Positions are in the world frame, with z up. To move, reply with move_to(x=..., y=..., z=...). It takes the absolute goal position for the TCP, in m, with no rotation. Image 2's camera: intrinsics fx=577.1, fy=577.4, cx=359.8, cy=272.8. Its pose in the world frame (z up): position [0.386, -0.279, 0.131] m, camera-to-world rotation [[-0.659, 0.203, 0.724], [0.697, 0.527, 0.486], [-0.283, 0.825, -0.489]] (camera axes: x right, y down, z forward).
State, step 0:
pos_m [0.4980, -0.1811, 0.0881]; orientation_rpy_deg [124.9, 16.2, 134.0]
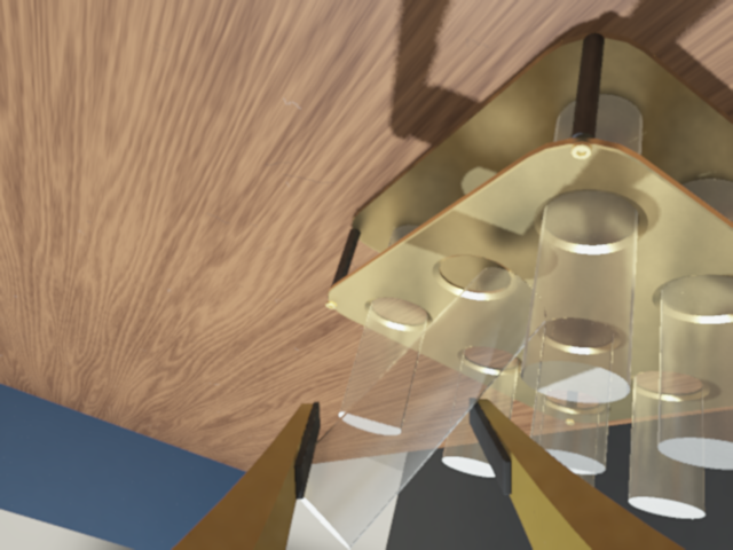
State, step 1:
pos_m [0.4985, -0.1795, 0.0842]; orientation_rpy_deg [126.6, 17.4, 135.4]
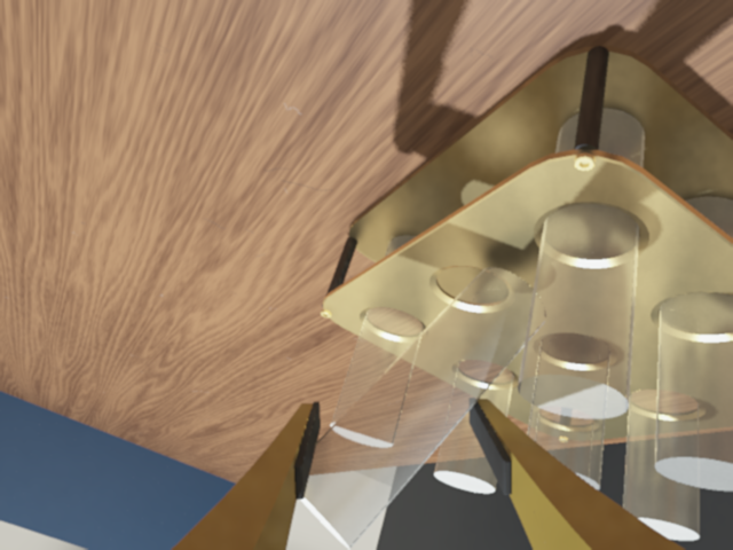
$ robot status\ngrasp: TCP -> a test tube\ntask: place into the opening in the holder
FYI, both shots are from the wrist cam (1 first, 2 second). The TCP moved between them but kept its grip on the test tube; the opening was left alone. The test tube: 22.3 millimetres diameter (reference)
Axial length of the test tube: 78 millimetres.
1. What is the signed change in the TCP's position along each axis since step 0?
[0.0005, 0.0016, -0.0039]
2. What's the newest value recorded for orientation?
[126.6, 17.4, 135.4]
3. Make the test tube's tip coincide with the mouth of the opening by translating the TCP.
move_to(x=0.5169, y=-0.1769, z=0.0768)
